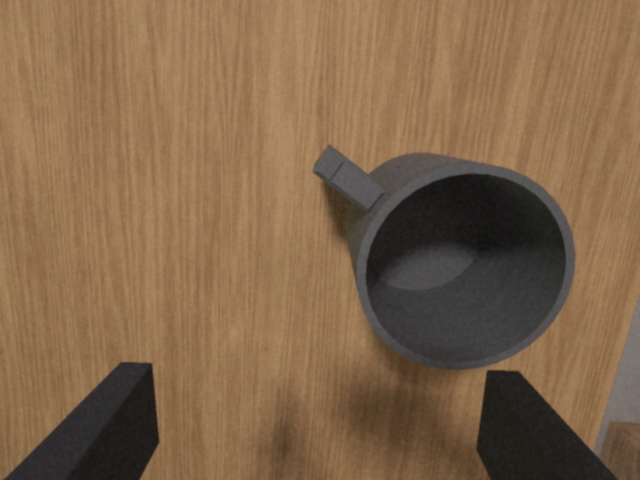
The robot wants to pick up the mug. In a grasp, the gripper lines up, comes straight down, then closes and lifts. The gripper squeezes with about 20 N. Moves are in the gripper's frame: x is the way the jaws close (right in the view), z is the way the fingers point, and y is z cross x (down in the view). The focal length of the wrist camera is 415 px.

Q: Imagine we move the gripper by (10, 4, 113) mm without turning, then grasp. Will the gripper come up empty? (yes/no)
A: no

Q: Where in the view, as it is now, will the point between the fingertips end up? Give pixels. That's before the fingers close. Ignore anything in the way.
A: (340, 269)

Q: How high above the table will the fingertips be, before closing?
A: 35 mm
